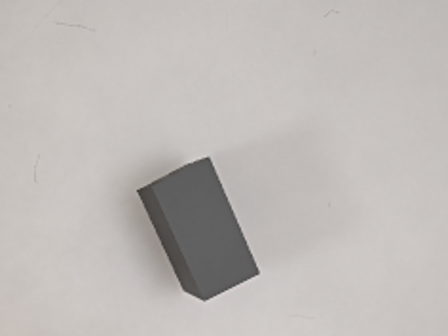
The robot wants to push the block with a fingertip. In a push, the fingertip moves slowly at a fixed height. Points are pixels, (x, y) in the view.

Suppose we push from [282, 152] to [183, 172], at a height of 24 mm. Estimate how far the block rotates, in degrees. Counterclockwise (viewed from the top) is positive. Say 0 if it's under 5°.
33
